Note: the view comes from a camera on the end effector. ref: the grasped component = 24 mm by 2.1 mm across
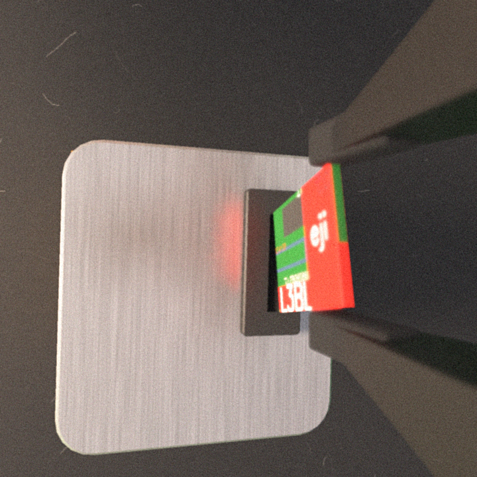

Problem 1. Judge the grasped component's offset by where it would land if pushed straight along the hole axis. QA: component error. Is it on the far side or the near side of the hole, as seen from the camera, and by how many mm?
Near side, 0.6 mm
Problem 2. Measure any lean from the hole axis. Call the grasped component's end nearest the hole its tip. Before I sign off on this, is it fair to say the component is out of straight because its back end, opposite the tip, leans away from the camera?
No
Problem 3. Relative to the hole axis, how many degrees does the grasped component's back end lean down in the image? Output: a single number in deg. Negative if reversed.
-11
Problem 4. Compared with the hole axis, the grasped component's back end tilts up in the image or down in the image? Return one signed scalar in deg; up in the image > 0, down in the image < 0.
11
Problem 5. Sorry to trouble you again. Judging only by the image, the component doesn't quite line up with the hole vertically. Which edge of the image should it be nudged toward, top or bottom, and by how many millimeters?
Bottom, 0.7 mm
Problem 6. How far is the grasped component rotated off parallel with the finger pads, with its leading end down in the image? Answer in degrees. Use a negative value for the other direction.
12
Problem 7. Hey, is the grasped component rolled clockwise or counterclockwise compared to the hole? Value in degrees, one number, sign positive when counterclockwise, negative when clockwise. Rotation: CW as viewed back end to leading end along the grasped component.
2
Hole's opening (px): x=274, y=262
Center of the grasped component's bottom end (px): x=280, y=261
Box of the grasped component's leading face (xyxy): [273, 212, 288, 312]
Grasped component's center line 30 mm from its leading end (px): x=336, y=235
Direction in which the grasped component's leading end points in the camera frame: [-0.21, 0.20, 0.96]
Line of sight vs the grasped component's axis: 20°
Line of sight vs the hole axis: 19°
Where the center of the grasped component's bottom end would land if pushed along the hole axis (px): x=272, y=259
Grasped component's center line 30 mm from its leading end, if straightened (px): x=342, y=272
